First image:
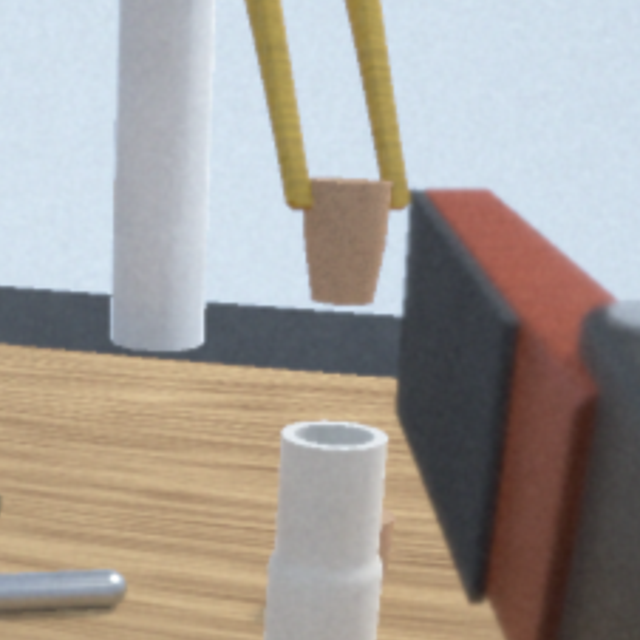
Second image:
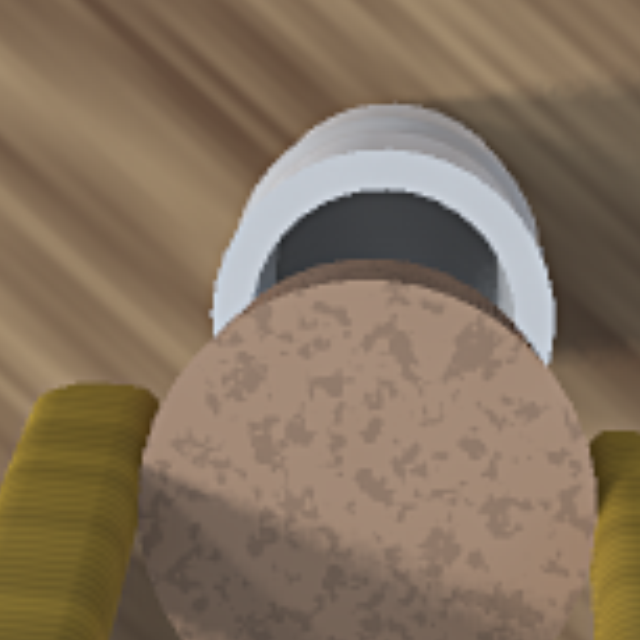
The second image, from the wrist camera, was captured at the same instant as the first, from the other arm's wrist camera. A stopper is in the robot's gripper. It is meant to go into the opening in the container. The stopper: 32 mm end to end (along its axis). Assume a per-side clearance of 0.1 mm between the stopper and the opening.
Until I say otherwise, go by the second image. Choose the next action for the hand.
It's lined up and straight, so slide it straight in.

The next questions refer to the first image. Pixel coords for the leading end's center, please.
[342, 300]

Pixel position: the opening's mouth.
[334, 434]

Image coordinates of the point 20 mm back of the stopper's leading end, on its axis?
[345, 224]

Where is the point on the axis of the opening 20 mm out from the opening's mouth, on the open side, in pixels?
[338, 361]

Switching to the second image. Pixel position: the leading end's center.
[376, 396]

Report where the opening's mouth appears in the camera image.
[382, 320]

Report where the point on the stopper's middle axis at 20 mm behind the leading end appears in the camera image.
[370, 460]

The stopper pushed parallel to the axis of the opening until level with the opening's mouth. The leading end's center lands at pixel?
[382, 320]

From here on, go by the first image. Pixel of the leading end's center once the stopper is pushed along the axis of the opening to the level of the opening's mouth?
[334, 434]
